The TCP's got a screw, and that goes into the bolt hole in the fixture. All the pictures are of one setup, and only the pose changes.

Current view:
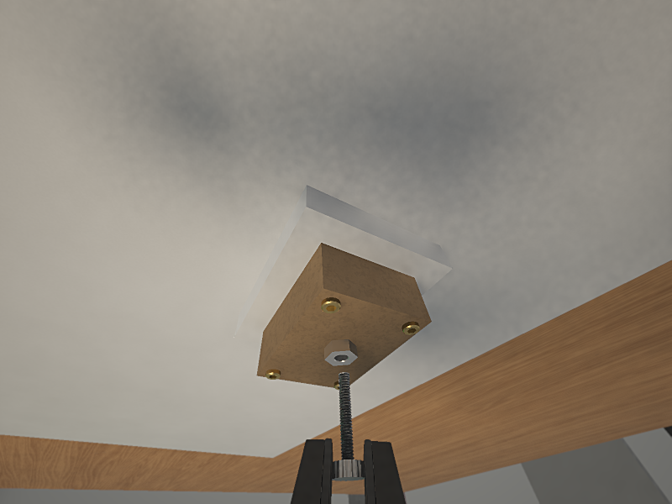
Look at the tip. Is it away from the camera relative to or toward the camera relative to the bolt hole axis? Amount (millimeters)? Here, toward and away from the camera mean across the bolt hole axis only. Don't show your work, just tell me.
2 mm toward
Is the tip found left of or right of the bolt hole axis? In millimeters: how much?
0 mm
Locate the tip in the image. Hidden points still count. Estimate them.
(343,373)
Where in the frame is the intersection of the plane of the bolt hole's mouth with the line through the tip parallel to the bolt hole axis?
(342,355)

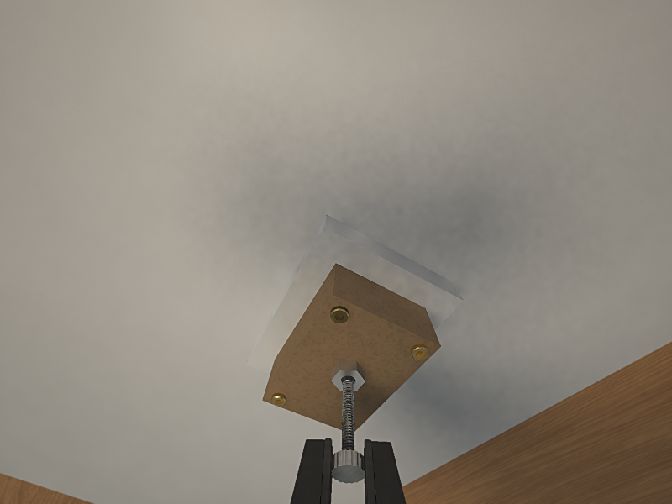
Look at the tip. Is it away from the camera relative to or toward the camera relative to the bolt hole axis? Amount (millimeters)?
0 mm
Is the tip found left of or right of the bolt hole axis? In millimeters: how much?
0 mm
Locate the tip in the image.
(348,383)
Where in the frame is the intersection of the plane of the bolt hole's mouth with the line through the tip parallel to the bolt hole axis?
(348,381)

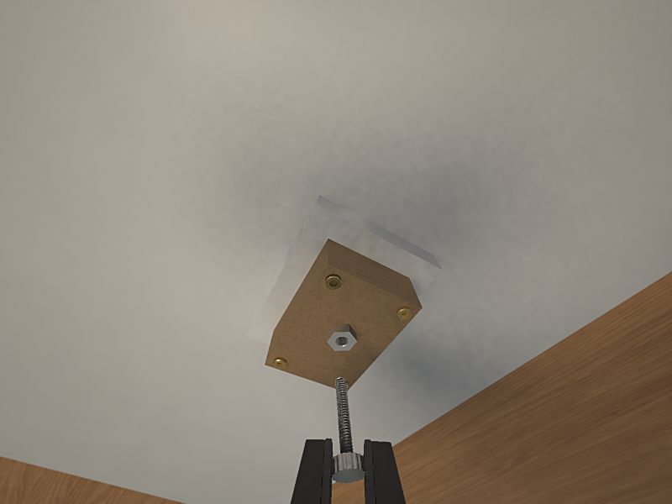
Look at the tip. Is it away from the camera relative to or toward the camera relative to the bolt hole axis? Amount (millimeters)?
1 mm away
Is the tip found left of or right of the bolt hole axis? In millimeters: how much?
1 mm left
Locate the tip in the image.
(340,380)
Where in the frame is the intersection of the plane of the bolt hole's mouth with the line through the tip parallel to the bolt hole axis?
(339,342)

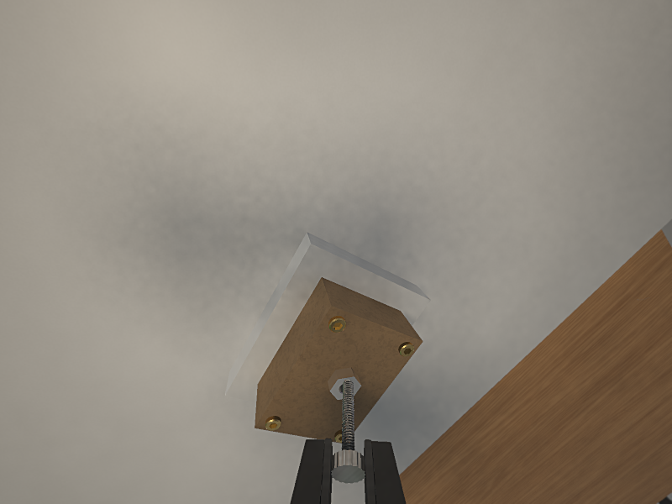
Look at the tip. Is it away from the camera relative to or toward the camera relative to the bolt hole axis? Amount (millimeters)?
6 mm toward
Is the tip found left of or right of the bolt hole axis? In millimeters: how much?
1 mm right
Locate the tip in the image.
(348,383)
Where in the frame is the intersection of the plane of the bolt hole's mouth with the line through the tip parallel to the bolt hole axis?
(346,376)
